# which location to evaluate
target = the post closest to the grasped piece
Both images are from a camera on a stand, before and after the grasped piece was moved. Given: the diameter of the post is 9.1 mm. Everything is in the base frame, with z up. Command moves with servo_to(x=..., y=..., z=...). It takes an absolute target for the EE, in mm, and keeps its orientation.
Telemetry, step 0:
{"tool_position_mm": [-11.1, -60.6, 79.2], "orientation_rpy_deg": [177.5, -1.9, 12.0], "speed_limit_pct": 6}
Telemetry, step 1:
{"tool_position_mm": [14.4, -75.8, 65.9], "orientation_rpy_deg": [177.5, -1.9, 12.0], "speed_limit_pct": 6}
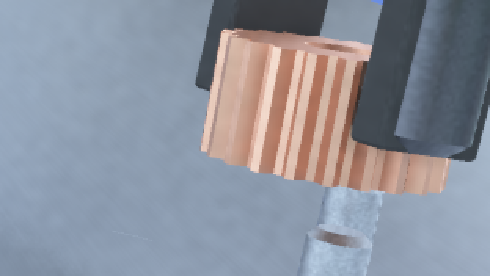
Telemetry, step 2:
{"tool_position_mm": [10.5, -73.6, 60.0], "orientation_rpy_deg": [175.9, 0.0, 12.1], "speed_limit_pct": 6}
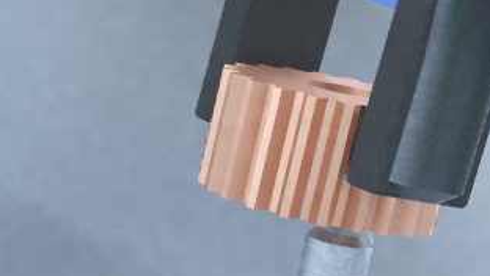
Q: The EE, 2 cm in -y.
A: servo_to(x=10.5, y=-93.6, z=60.0)
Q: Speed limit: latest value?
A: 6%
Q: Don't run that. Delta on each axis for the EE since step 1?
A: [-3.9, 2.2, -5.9]
